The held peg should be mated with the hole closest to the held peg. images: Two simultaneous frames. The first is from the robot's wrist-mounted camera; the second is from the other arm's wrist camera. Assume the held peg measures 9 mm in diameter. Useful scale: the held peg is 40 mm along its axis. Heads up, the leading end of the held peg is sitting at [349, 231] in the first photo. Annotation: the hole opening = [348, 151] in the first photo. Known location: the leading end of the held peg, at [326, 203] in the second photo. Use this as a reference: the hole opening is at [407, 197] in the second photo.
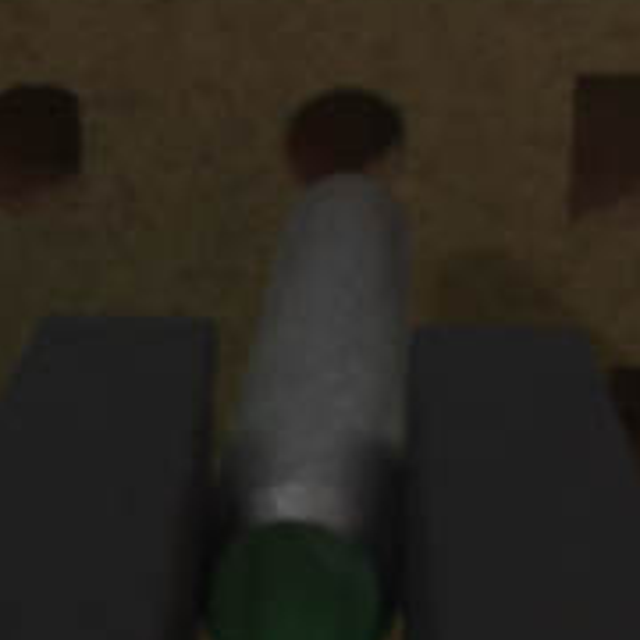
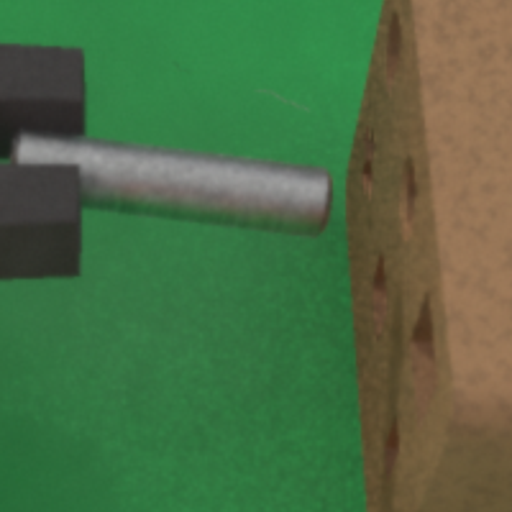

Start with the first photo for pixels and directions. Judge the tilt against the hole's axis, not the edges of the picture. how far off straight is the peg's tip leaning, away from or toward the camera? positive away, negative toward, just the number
+6°

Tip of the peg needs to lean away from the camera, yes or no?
No

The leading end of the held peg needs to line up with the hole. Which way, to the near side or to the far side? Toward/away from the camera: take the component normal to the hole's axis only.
near side

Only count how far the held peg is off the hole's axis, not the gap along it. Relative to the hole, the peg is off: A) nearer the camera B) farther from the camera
B

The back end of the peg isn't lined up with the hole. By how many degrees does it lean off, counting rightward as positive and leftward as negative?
-3°

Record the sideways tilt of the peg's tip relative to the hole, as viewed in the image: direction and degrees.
Right, 3°
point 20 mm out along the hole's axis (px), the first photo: [348, 289]
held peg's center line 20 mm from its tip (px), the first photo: [329, 368]
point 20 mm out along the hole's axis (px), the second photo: [248, 195]
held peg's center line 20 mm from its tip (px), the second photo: [170, 183]
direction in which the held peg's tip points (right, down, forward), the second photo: [0.99, 0.12, 0.07]
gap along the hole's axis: 10 mm
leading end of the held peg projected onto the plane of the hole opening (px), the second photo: [405, 204]
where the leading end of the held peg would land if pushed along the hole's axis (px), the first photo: [349, 168]

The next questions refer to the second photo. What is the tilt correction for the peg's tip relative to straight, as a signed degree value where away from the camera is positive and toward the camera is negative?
-3°

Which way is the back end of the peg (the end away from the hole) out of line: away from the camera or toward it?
Toward it
